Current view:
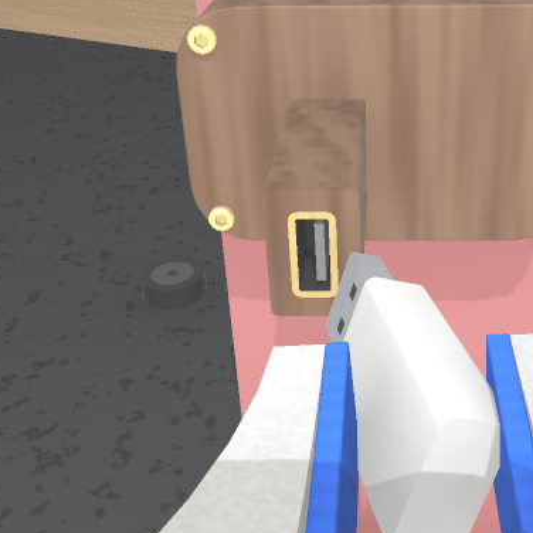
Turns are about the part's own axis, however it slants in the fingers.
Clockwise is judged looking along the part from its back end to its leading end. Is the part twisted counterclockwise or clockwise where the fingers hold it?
Clockwise
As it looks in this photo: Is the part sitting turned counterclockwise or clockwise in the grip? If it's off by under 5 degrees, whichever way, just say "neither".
Clockwise
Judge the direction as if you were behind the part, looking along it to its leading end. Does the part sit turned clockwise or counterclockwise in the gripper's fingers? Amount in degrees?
Clockwise, 24 degrees
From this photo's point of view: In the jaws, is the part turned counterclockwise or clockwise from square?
Clockwise
